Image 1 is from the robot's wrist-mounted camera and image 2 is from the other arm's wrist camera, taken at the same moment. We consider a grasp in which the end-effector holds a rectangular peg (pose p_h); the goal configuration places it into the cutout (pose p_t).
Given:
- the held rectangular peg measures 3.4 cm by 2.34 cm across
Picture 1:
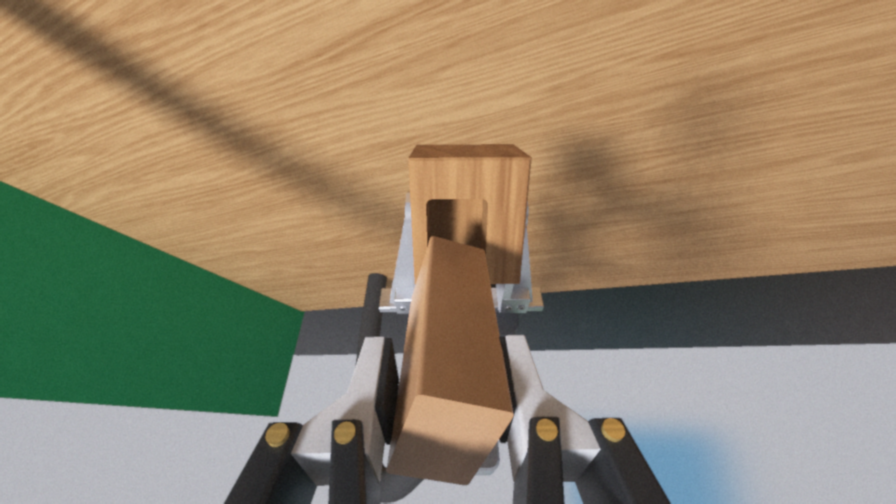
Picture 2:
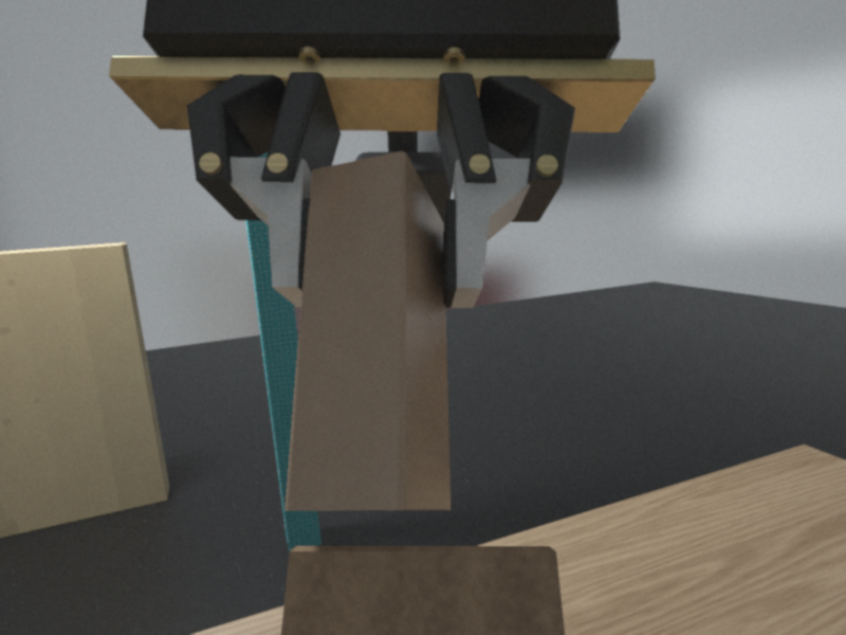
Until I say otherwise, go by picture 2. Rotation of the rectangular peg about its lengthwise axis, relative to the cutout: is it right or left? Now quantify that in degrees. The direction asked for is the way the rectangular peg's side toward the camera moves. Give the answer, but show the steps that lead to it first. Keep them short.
Across its tip, its midline runs from [325, 510] to [431, 509]
Matched to the cutout, that would run from [319, 510] to [433, 509]
So it's rolled about 17° left
Answer: 17° left
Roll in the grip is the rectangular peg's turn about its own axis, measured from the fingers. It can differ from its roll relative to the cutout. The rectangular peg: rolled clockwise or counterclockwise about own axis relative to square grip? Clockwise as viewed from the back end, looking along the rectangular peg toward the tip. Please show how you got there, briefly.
Across its tip, its midline runs from [325, 510] to [431, 509]
Square in the fingers, that would run from [319, 510] to [433, 509]
So it's rolled about 17° clockwise
Answer: clockwise
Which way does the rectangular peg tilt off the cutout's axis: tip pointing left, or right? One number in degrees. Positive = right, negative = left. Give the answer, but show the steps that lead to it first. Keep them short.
Tip at [376, 510]
50 mm back along its center line: [381, 286]
If it were straight, that would be at [384, 296]
The difference has a component of 3.0 px left
At about 4.12 px/mm, that's 3.0 / 4.12 = 0.7 mm
Its back end leans asin(0.7 / 50) = 1° that way, so its tip points right
Answer: 1
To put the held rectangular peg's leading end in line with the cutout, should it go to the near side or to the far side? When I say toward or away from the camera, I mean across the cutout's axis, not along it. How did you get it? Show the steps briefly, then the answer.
Picture 2: tip at [376, 510], cutout at [400, 551]
Picture 1: tip at [446, 275], cutout at [456, 239]
Let g be the gap along the axis, d the offset away from picture 2's camera, and s the offset to the right in picture 2
s ≈ -5.3 mm
In picture 2 it looks 7.7 mm out along the axis: 1.0 g - 0.05 d = 7.7
In picture 1 it looks 15.1 mm out along the axis: 0.38 g - 0.92 d + 0.01 s = 15.1
Solving: g = 7.0 mm, d = -13.6 mm
Answer: far side
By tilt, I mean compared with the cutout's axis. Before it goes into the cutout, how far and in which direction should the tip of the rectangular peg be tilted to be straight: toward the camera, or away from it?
6° toward the camera
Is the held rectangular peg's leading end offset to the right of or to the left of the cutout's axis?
left
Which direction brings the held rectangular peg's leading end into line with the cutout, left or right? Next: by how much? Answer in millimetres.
5.3 mm right
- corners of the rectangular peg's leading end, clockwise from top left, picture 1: [431, 235], [485, 250], [460, 310], [411, 299]
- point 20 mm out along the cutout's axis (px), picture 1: [458, 259]
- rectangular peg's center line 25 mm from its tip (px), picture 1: [446, 314]
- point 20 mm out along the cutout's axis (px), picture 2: [401, 460]
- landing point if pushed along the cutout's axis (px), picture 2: [375, 548]
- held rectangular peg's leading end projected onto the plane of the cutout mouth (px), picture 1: [446, 268]
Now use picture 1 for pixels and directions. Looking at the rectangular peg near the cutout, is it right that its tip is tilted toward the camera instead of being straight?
Yes
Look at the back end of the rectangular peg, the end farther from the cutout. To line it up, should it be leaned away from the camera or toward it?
Toward it
